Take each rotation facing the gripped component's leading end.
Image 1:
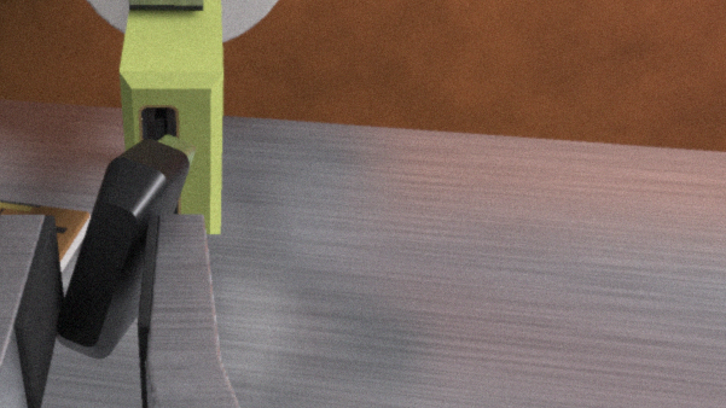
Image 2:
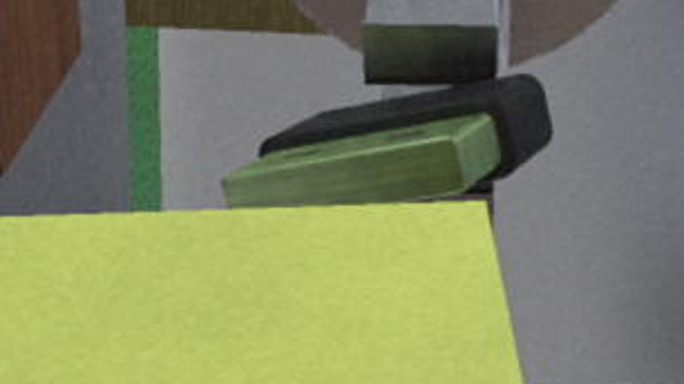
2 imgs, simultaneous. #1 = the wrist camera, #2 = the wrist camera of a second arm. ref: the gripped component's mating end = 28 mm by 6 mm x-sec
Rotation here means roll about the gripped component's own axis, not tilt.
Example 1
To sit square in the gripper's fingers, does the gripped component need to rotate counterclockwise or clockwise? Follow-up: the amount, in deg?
clockwise, 19.1 degrees
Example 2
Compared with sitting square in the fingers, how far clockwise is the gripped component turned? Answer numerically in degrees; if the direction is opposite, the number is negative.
-19.1
